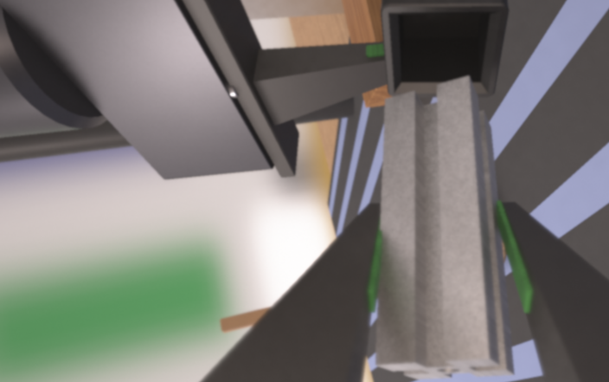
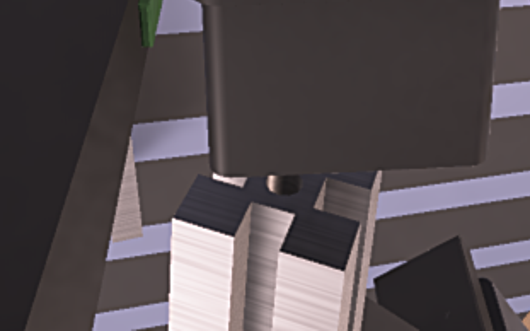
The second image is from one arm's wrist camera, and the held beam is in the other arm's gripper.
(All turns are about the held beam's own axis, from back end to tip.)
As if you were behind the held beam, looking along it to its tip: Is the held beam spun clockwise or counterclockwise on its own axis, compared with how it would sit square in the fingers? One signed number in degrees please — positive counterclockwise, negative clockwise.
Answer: 21
